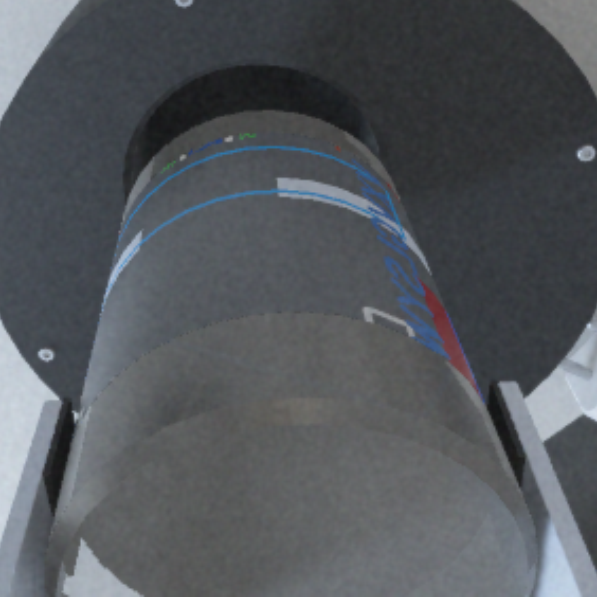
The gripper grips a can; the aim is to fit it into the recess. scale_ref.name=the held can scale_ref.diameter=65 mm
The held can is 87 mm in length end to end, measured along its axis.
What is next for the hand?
Move the can 1 mm to the left and 2 mm further from the camera. Then guide it straight in.
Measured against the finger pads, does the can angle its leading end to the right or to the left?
left
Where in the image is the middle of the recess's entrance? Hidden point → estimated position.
(257, 184)
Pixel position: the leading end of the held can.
(263, 234)
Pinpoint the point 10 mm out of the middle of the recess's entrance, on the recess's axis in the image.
(257, 204)
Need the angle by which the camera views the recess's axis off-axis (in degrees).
30
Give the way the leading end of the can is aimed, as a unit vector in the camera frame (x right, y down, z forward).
[-0.04, -0.39, 0.92]
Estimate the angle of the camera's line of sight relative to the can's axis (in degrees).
33
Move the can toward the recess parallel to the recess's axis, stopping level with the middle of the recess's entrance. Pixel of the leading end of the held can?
(260, 178)
